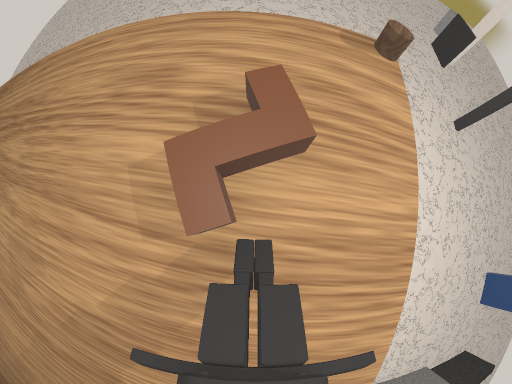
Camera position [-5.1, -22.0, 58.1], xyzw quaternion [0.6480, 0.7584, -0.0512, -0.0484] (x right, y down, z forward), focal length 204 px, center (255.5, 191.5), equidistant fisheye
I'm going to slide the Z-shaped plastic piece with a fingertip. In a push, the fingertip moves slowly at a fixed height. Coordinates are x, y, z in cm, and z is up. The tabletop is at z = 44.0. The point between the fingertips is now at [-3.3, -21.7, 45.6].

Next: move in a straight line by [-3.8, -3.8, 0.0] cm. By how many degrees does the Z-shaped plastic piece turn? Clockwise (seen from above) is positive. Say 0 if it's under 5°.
28
